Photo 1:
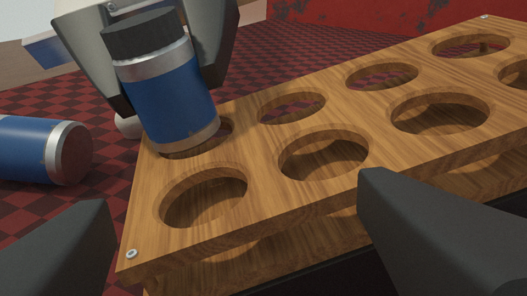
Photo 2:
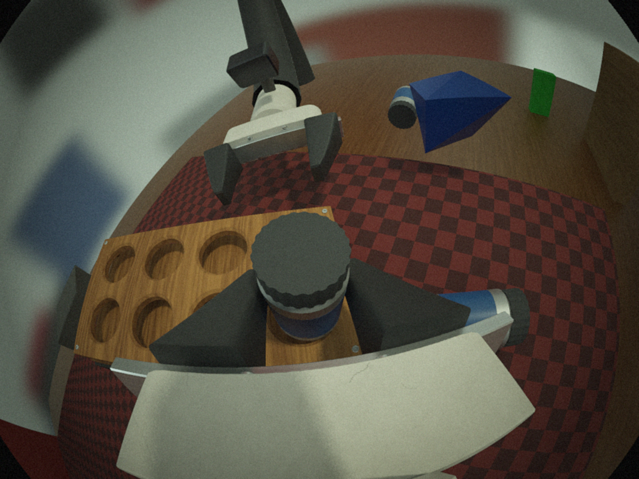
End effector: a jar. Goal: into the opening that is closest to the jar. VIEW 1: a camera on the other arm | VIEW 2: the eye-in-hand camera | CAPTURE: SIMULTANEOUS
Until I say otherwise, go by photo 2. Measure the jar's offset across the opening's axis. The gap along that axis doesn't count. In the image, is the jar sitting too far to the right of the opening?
Yes
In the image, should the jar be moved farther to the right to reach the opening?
No
